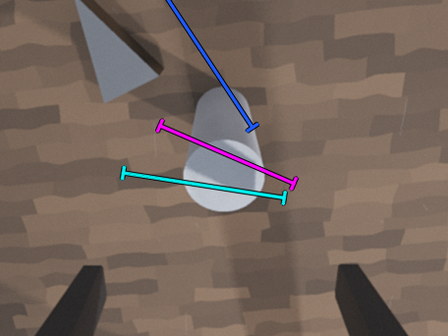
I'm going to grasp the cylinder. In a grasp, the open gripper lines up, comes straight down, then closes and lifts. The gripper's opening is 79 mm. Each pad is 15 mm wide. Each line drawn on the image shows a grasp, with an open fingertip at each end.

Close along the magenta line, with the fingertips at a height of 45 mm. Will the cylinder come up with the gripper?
Yes
